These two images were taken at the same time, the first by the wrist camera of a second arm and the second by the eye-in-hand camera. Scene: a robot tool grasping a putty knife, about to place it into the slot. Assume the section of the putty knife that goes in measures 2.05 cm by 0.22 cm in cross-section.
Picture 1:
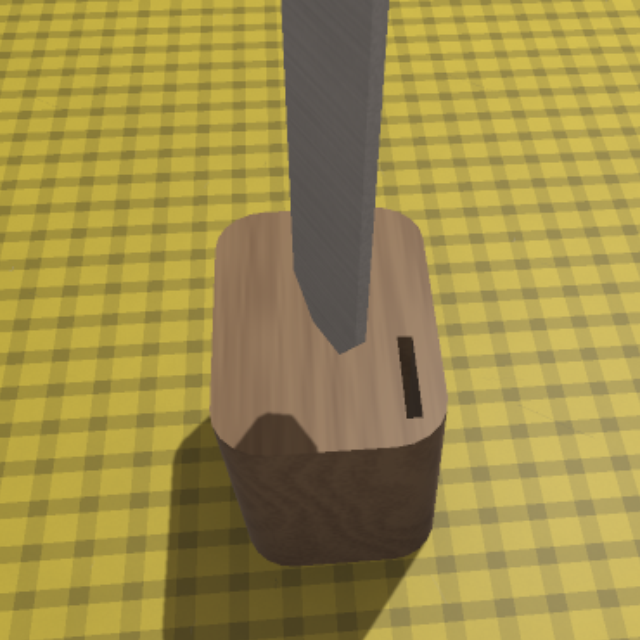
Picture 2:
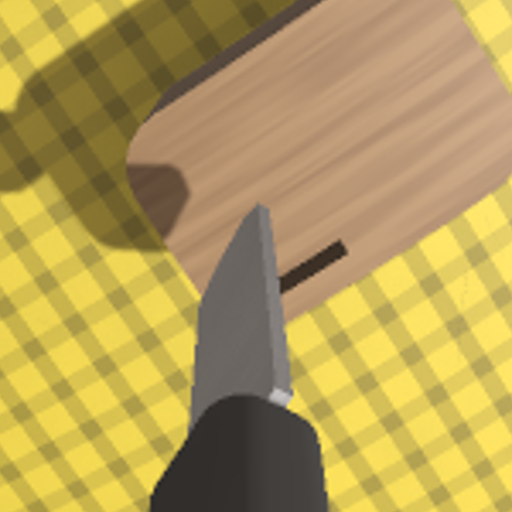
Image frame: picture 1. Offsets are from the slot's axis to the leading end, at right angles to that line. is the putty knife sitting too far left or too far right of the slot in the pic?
too far left

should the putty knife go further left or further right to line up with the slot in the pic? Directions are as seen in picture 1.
further right

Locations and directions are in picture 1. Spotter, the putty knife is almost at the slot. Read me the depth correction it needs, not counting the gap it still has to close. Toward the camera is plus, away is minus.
-4.6 mm

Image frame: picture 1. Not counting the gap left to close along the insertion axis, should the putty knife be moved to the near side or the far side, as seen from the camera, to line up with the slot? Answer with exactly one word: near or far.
far

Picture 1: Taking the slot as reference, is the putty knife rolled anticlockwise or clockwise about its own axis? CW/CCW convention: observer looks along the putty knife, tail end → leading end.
Anticlockwise

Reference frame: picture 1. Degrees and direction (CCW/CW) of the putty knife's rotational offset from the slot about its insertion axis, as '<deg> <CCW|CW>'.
29 CCW

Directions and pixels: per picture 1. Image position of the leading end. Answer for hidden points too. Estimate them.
[328, 336]

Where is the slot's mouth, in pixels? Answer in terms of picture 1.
[409, 375]

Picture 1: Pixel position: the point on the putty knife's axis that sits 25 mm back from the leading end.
[329, 224]

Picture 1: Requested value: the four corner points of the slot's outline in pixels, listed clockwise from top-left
[396, 336], [412, 336], [423, 417], [406, 418]

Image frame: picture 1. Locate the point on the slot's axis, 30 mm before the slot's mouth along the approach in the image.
[415, 263]

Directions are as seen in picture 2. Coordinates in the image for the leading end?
[233, 242]

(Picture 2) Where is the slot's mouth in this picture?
[296, 276]

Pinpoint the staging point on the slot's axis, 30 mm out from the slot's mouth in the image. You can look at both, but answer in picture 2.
[301, 330]

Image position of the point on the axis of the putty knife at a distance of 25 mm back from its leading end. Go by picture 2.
[234, 295]

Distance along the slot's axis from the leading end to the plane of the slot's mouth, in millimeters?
17.0 mm

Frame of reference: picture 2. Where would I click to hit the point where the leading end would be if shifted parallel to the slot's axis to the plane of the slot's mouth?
[235, 218]

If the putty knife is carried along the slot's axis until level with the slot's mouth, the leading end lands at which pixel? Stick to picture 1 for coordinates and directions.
[333, 394]

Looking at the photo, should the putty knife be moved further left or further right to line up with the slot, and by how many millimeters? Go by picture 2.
Further right, 11.4 mm

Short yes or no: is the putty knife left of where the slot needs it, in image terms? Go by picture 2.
Yes

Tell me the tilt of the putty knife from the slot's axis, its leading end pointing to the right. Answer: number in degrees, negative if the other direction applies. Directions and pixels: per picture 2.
-2

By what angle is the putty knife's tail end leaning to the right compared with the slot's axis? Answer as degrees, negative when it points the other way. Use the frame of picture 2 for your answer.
2
